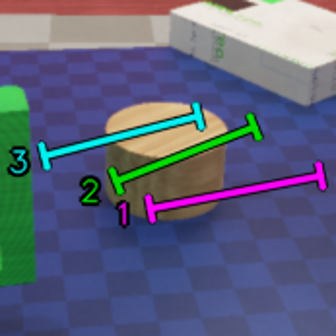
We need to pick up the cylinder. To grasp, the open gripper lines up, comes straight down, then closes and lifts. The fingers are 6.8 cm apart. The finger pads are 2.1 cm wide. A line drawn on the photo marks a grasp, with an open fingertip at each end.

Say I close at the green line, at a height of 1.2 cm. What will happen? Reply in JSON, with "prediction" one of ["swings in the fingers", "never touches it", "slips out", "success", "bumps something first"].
{"prediction": "success"}
